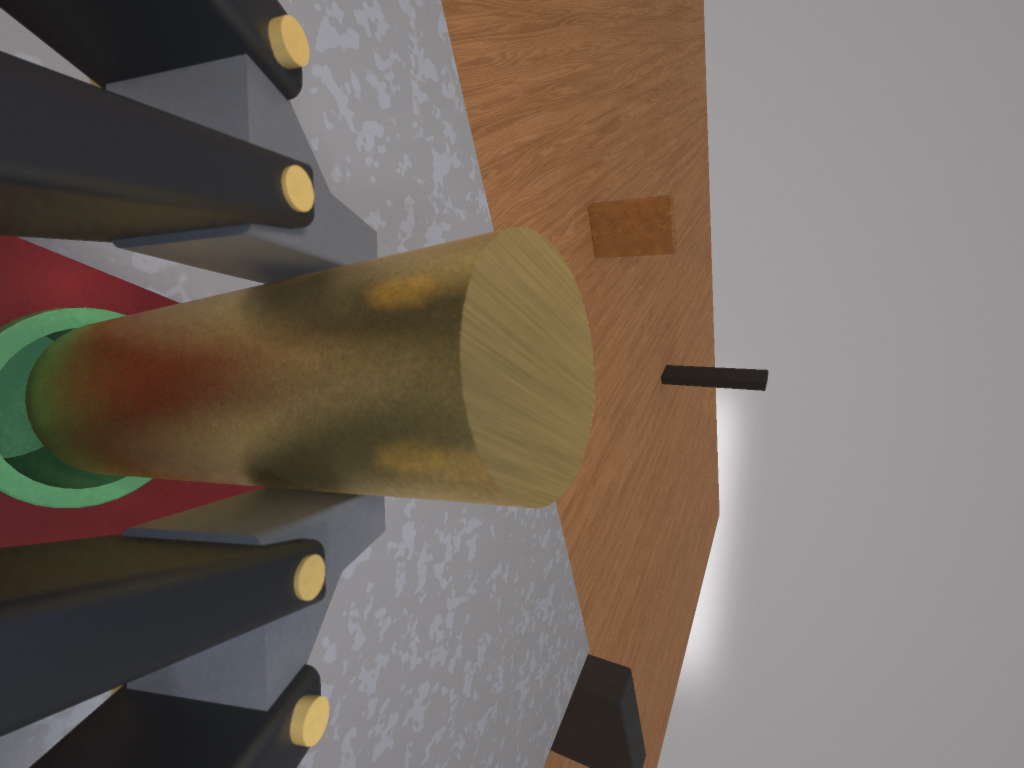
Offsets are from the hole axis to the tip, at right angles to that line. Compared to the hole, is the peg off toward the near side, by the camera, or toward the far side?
Toward the far side, 2.0 mm.
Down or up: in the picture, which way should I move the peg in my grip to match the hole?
down
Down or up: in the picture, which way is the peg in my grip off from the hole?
up
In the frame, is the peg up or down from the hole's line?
It's up from the line in the frame.
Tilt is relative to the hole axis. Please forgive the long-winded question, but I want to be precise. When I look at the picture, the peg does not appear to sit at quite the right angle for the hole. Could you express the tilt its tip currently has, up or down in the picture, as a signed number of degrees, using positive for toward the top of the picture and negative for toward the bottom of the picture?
-6°
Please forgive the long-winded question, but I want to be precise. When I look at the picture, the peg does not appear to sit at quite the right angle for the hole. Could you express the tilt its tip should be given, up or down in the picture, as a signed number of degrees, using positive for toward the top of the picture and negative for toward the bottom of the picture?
+6°
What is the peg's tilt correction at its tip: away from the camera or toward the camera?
The tip needs 3° toward the camera.
